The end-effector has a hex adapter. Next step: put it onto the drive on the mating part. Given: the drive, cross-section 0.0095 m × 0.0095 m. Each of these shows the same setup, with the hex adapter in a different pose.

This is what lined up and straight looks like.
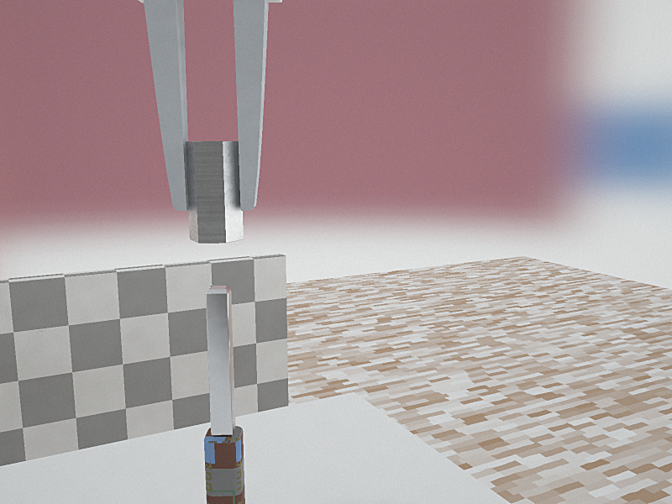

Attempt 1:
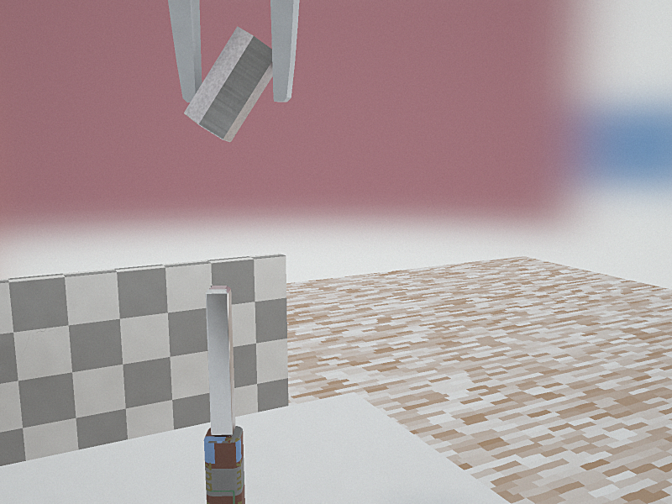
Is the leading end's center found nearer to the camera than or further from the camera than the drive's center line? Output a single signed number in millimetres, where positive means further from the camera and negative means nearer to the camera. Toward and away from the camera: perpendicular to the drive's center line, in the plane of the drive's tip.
4.5
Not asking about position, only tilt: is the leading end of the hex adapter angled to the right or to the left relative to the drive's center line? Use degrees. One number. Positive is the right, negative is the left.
-33
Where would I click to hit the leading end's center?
(207, 128)
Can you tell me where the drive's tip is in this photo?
(218, 287)
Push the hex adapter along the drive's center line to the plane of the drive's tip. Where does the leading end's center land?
(213, 285)

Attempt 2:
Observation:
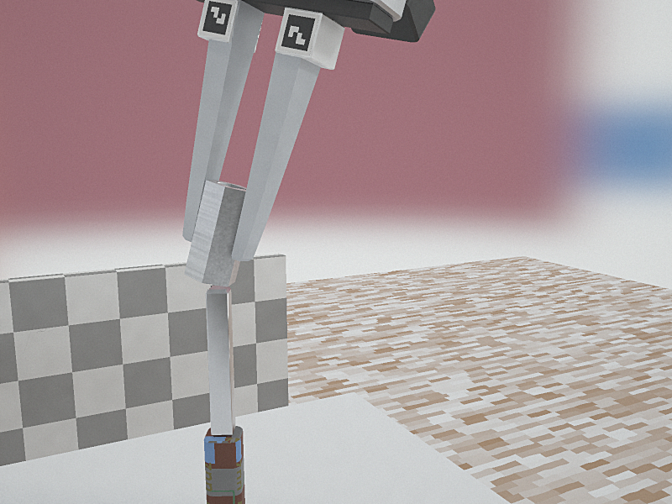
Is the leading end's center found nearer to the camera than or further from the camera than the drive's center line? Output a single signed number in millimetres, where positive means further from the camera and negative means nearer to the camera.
2.1
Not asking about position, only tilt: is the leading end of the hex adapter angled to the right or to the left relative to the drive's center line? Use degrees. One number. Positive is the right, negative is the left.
-15
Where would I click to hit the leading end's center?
(209, 278)
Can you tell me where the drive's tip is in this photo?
(218, 287)
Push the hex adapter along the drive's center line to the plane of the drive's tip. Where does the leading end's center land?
(210, 286)

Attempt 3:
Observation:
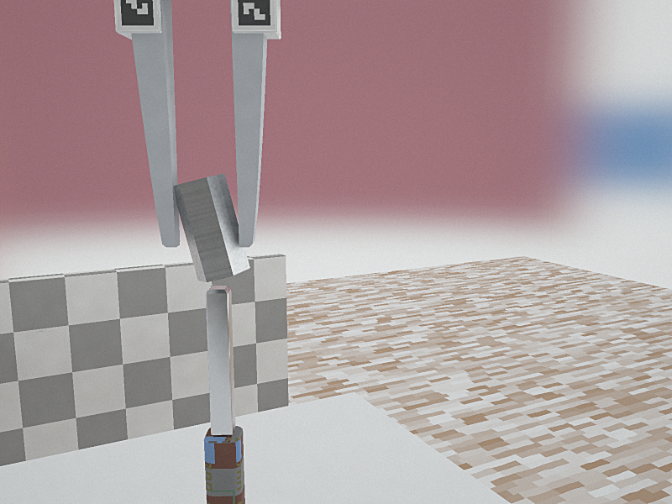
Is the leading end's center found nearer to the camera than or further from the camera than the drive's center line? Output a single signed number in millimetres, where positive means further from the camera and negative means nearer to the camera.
-4.2
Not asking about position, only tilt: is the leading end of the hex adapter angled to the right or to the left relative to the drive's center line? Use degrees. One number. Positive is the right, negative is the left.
13
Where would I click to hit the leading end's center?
(224, 274)
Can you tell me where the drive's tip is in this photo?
(218, 287)
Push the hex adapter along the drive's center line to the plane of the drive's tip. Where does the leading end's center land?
(224, 289)

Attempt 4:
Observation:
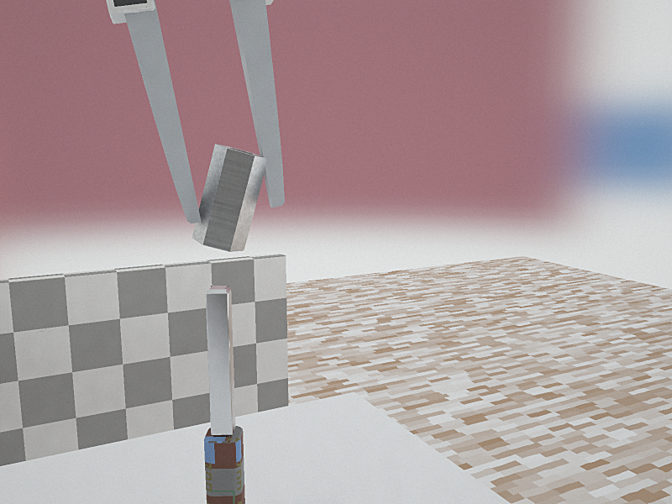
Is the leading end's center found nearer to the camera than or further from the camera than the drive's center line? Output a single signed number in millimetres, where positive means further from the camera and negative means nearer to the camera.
2.8
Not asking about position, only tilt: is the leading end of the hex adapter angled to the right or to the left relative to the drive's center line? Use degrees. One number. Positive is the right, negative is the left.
-16
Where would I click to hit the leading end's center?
(218, 244)
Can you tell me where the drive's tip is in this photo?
(218, 287)
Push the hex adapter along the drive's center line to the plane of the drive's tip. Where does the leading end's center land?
(219, 285)
